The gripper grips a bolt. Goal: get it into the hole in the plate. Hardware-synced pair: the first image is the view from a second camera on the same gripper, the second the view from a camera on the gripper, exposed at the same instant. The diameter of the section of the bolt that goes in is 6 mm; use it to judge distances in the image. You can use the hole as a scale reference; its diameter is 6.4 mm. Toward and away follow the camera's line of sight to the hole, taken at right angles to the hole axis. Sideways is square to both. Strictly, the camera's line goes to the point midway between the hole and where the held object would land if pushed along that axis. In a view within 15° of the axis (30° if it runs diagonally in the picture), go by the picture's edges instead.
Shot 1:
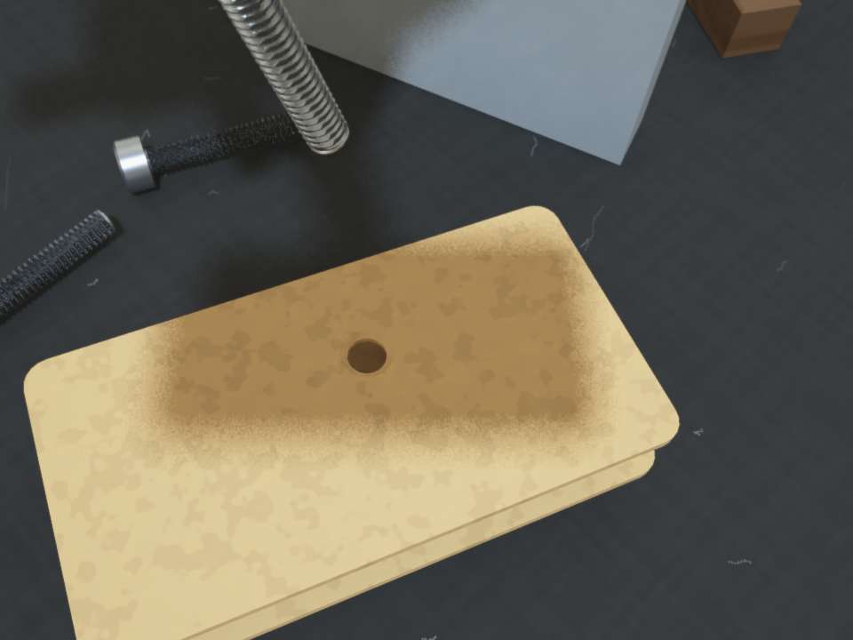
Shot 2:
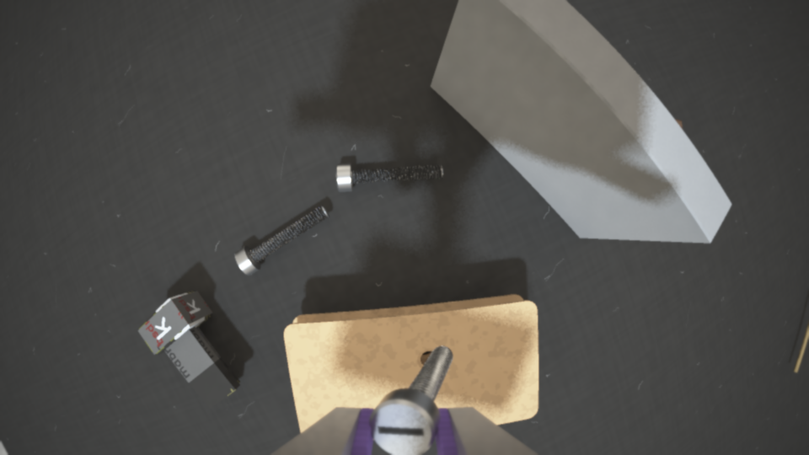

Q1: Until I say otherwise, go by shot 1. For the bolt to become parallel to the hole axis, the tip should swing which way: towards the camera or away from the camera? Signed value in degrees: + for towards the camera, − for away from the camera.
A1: 3.8
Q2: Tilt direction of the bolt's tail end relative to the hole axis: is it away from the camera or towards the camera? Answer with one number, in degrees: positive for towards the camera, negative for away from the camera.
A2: 3.8
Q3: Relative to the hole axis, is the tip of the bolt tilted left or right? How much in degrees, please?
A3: Right, 17.3 deg
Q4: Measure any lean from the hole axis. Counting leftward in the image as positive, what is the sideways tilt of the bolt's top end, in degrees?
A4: 17.3°
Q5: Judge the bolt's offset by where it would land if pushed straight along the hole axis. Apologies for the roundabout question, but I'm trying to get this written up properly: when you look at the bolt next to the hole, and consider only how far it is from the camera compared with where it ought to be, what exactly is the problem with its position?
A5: It's too far from the camera
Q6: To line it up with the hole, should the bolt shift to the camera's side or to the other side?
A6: the camera's side
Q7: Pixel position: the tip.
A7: [329, 137]
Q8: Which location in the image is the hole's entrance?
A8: [366, 353]
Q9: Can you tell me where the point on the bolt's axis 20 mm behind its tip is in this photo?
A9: [267, 29]
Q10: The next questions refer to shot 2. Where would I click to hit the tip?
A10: [442, 355]
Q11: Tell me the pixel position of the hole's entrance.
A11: [429, 359]
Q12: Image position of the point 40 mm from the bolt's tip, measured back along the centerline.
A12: [403, 426]
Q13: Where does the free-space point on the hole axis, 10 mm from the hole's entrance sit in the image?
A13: [432, 369]
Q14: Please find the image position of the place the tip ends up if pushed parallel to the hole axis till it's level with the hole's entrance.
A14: [427, 323]
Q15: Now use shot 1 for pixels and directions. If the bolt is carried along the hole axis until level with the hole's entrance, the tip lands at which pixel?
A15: [339, 285]
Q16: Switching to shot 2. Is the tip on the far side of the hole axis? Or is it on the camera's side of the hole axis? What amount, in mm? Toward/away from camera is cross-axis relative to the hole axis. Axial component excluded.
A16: Camera's side, 13.1 mm
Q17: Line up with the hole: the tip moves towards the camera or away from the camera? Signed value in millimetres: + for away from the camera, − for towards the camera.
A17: 13.1
